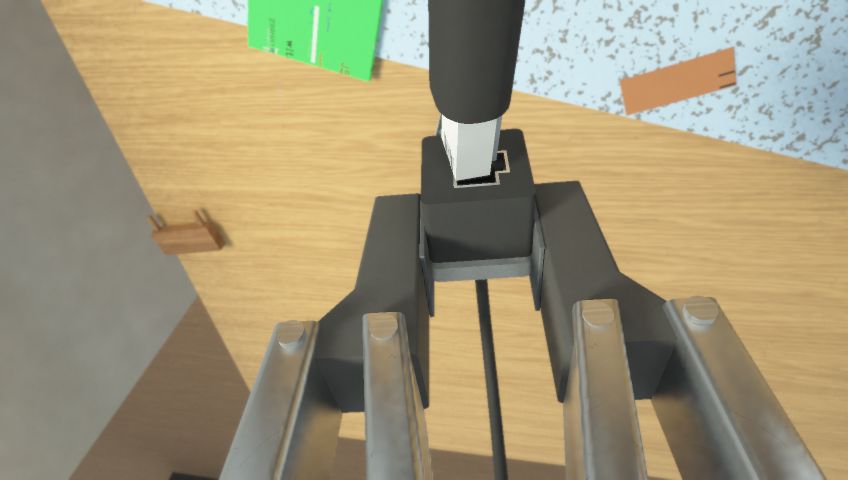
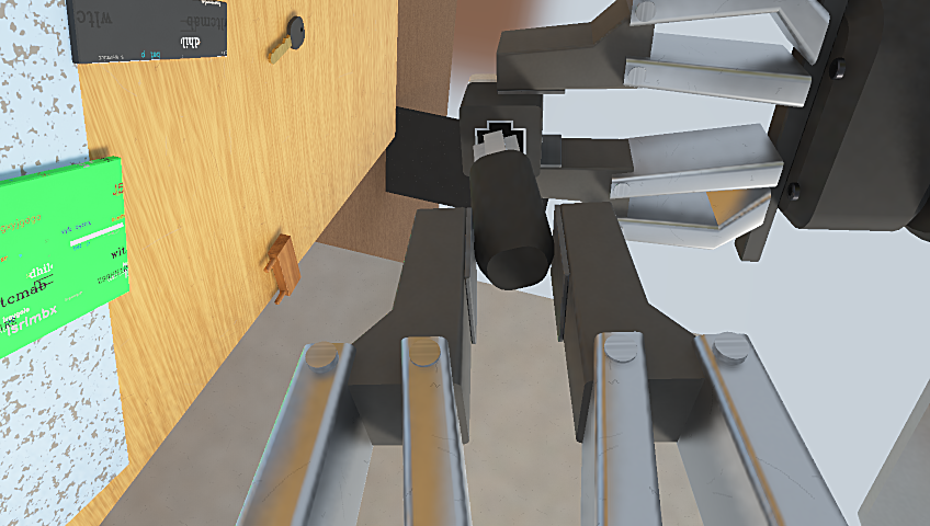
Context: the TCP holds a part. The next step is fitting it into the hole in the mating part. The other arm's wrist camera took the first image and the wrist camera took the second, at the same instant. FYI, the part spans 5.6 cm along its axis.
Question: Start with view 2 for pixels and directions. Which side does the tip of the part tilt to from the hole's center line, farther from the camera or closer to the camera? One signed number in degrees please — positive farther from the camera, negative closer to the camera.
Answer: 7

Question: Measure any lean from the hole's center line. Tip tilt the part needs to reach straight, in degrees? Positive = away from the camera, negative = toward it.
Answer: -7°
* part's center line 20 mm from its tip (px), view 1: (470, 69)

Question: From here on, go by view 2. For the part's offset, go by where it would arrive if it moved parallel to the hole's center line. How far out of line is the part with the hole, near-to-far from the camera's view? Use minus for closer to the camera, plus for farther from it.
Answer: +2 mm

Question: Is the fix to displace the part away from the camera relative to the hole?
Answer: No

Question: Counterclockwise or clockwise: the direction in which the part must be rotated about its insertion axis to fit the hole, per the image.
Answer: clockwise

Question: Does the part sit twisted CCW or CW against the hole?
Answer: It sits twisted 12° CCW.
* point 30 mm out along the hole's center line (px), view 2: (489, 204)
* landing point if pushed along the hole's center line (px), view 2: (497, 148)
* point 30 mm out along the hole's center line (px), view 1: (466, 6)
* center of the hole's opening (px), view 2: (500, 142)
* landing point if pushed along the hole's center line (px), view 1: (465, 162)
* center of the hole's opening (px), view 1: (474, 163)
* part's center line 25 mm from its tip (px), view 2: (504, 193)
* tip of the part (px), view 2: (497, 151)
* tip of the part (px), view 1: (465, 156)

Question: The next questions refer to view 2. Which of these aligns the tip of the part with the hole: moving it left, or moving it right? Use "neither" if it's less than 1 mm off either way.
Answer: neither

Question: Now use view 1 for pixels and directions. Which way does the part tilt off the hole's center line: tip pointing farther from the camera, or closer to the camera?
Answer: farther
